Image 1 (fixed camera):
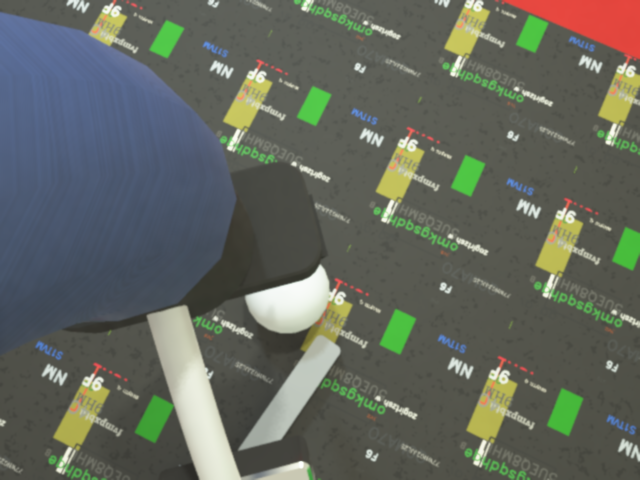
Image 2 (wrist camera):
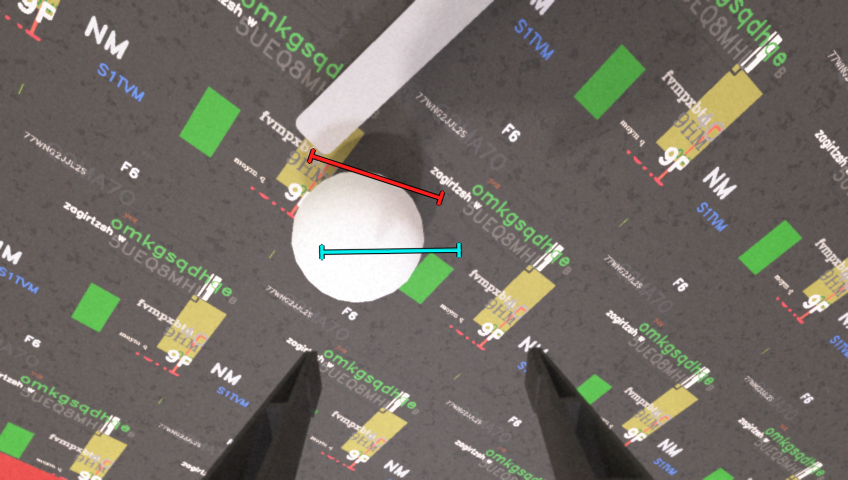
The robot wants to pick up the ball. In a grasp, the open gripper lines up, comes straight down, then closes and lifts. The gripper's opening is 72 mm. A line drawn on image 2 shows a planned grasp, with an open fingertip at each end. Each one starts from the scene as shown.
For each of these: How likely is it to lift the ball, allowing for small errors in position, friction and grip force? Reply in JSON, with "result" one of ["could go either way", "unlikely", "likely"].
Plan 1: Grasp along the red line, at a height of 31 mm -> {"result": "unlikely"}
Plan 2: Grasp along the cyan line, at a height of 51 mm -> {"result": "unlikely"}
